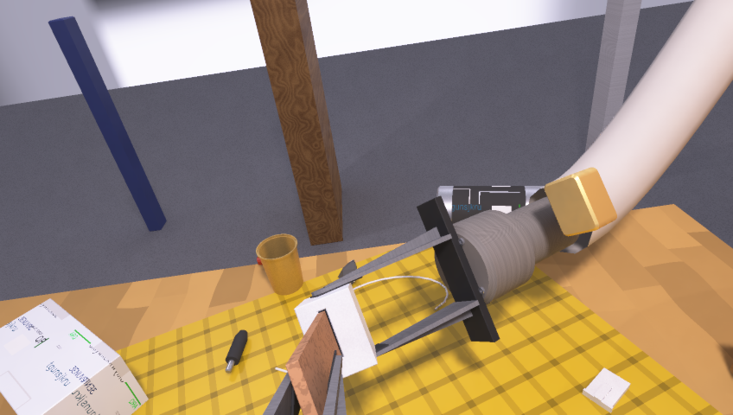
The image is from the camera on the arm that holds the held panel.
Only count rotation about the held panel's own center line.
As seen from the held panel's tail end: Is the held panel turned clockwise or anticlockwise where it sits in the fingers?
Anticlockwise
